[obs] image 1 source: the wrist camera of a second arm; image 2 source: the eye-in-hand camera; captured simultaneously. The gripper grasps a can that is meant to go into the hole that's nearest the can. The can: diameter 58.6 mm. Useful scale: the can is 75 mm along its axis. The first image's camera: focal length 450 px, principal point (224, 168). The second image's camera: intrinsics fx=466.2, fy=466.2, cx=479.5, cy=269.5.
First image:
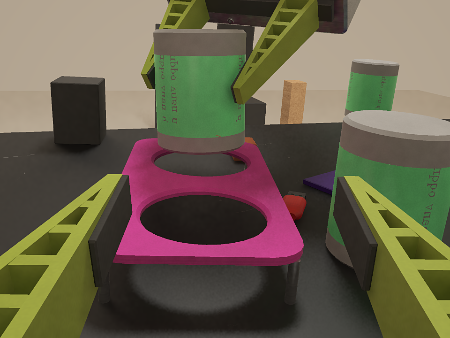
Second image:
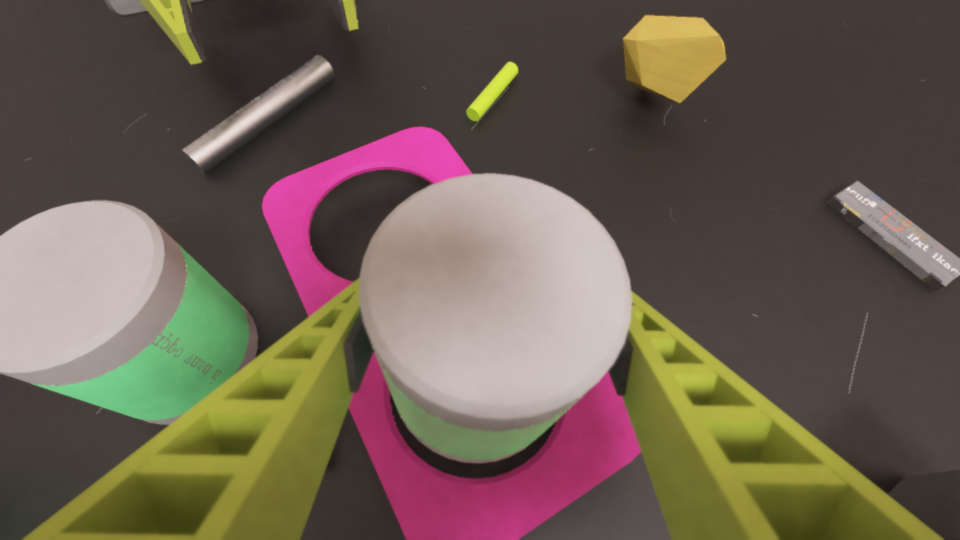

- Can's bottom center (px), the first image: (201, 144)
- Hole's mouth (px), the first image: (201, 159)
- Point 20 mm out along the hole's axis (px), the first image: (202, 131)
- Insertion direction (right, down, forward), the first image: [-0.06, 0.94, 0.32]
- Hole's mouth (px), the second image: (475, 383)
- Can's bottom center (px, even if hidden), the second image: (476, 374)
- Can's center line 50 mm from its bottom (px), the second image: (488, 319)
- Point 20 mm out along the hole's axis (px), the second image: (475, 367)
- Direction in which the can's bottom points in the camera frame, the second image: [-0.07, 0.48, 0.88]
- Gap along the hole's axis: 10.7 mm
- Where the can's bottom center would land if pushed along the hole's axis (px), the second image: (476, 382)
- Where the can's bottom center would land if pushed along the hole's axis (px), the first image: (200, 159)
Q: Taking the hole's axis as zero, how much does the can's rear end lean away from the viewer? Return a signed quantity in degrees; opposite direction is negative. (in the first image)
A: +2
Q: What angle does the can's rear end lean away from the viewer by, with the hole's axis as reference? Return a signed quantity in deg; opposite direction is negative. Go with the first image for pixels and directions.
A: +2
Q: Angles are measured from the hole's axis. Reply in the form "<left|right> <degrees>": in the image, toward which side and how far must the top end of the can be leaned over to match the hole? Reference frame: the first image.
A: right 3
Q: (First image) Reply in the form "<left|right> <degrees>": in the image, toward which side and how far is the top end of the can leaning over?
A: left 3
